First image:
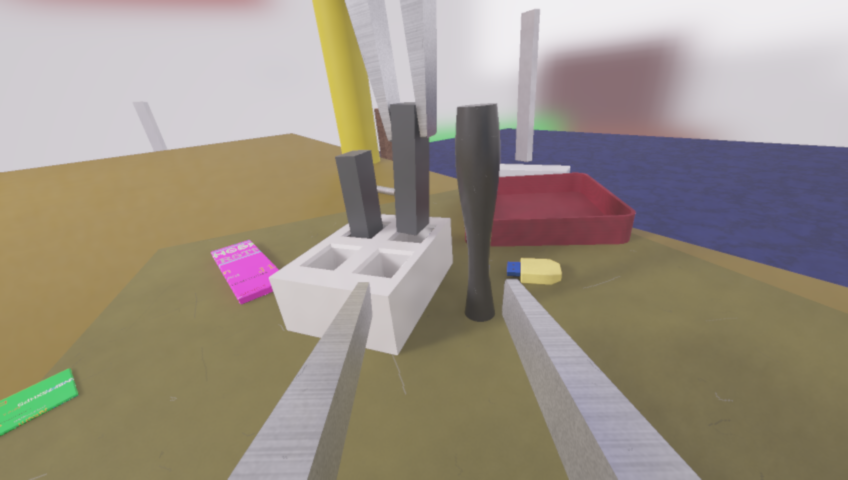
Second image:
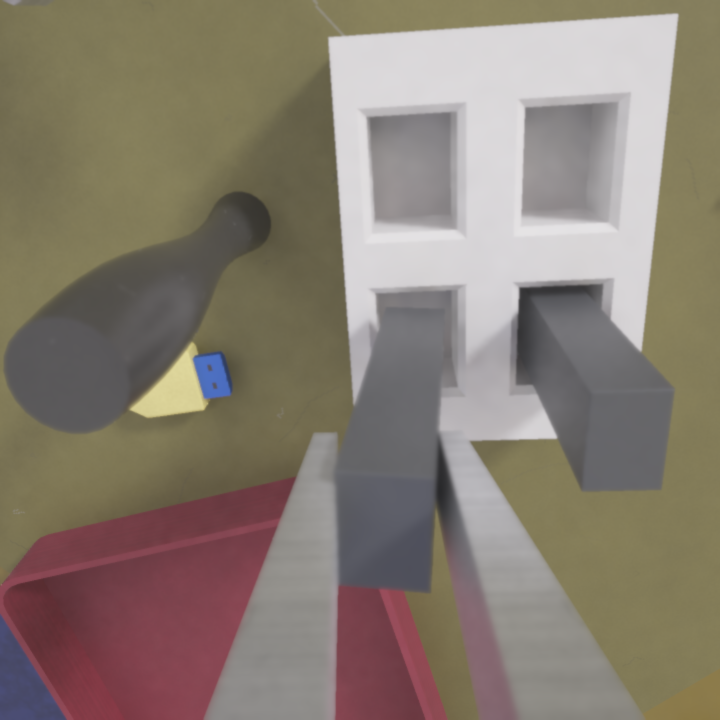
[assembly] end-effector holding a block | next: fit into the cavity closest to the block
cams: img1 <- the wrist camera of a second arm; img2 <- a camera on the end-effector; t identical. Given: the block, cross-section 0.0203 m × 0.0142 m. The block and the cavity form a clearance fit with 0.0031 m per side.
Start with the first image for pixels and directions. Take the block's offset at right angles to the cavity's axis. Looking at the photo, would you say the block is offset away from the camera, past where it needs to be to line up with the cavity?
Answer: No
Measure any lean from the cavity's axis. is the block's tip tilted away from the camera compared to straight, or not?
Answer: yes
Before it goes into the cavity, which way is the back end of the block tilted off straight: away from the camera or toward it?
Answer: The back end is tilted 2° toward the camera.
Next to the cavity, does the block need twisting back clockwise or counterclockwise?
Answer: counterclockwise
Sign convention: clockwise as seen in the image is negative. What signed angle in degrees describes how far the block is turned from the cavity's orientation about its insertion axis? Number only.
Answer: -3
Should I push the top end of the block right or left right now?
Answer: Left
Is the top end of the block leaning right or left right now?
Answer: Right
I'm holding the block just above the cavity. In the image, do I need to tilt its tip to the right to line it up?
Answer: Yes
